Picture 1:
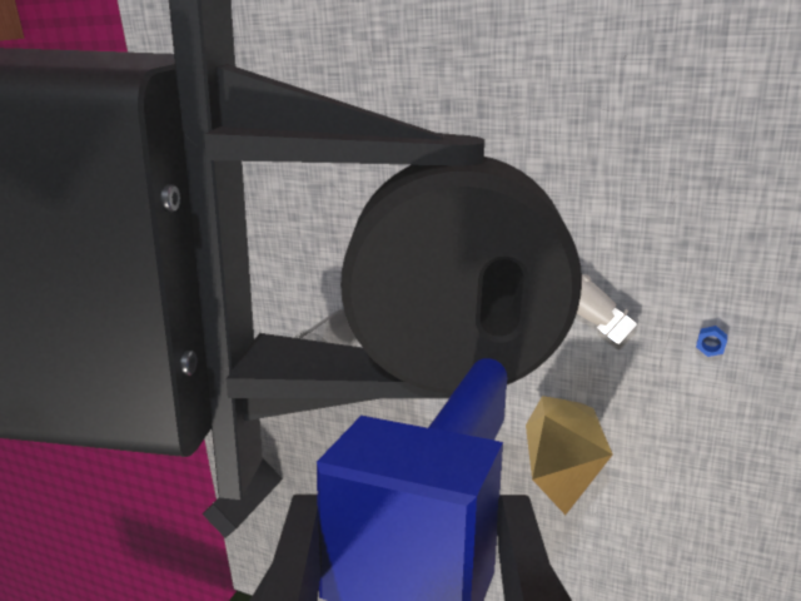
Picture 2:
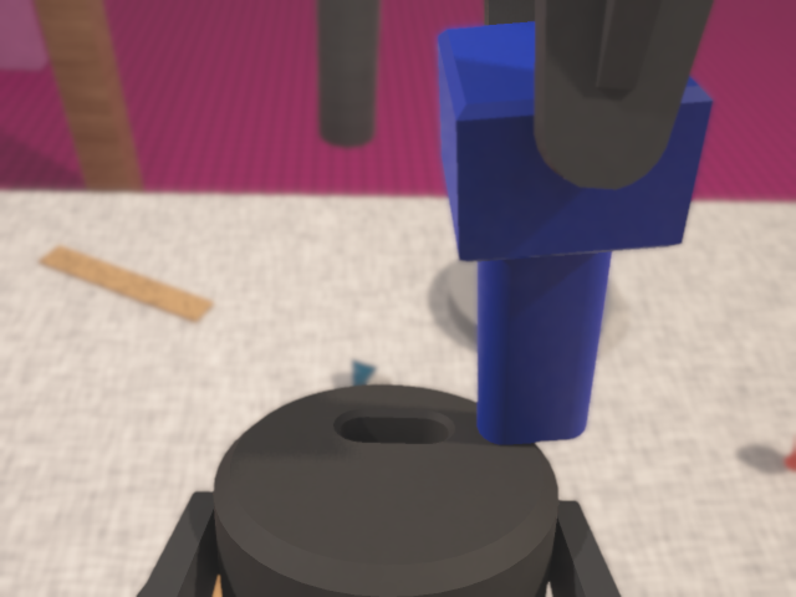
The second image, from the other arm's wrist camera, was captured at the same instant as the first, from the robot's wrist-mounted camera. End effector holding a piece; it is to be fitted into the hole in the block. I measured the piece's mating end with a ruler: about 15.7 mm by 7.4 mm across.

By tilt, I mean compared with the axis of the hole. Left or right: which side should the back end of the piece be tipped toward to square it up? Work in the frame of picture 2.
Right

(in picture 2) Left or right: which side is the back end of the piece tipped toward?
Left

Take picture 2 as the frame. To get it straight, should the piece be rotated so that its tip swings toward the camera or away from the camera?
Toward the camera

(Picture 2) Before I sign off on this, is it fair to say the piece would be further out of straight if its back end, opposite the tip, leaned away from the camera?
No

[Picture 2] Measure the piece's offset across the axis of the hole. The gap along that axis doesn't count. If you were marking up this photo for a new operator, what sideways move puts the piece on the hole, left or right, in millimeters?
Left, 20 mm
